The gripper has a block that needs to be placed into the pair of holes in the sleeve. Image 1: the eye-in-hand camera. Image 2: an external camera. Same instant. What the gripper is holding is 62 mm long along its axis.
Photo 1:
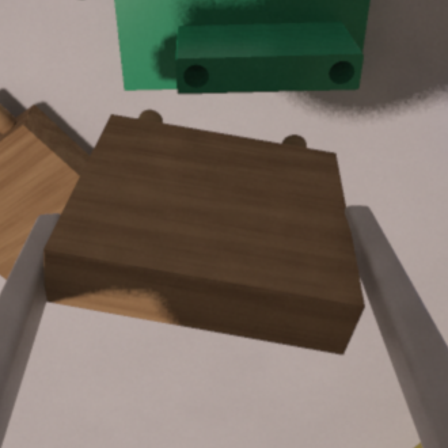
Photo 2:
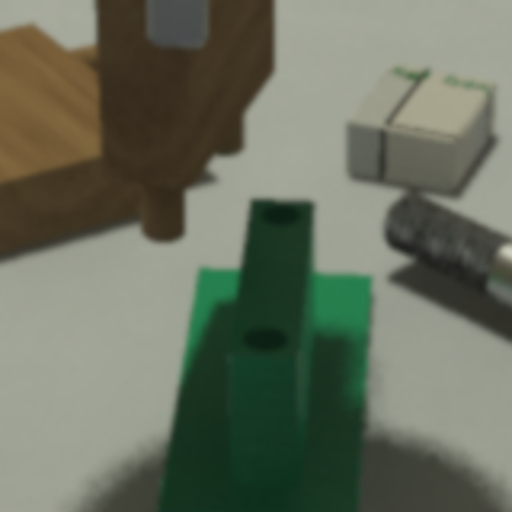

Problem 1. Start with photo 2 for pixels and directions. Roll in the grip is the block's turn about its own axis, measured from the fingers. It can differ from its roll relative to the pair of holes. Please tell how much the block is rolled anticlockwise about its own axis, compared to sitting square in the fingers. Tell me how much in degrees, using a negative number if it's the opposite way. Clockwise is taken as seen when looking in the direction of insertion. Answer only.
-9
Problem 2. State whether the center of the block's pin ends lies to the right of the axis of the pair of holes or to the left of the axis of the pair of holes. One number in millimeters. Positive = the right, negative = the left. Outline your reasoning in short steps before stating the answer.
Leading end at [195, 191], pair of holes at [273, 274]
Gap along the axis ≈ 7.5 mm
Pushed straight in, it lands at [196, 231]
Its miss has a component of 75.8 px to the left
Scale that way ≈ 5.92 px/mm
Offset = 75.8 / 5.92 = 12.8 mm
=> -12.8
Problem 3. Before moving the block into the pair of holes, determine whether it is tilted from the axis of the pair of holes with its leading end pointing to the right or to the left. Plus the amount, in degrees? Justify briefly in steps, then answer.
Leading end at [195, 191]
20 mm back along its center line: [192, 75]
If it were straight, that would be at [191, 81]
The difference has a component of 1.6 px to the right
At about 6.12 px/mm, that's 1.6 / 6.12 = 0.3 mm
Its back end leans asin(0.3 / 20) = 1° that way, so its leading end points to the left
=> left, 1°
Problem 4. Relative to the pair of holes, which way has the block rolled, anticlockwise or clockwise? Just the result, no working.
clockwise
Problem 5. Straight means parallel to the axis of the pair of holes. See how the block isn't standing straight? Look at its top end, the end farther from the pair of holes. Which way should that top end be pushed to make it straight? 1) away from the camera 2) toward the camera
2
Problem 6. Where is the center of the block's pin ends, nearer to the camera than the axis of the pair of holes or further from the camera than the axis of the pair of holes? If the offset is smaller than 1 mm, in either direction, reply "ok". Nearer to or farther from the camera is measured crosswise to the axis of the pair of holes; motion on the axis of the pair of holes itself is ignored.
further
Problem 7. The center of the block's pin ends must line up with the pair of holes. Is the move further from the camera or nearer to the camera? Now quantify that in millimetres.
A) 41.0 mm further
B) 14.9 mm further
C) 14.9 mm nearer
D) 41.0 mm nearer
C
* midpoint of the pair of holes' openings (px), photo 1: [269, 74]
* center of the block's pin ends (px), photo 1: [222, 131]
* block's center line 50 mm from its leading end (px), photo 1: [204, 259]
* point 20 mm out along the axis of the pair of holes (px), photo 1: [278, 109]
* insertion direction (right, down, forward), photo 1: [-0.02, -0.52, 0.86]
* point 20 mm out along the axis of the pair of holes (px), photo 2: [272, 165]
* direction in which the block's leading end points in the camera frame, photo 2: [-0.06, 0.83, 0.56]
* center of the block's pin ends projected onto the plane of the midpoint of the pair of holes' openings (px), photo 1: [221, 118]
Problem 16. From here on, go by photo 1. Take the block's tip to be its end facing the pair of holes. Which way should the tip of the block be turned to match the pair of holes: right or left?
Left
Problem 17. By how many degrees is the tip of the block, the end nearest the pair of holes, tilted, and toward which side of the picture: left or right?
7° to the right
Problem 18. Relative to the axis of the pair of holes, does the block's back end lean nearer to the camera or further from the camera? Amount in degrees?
nearer, 1°
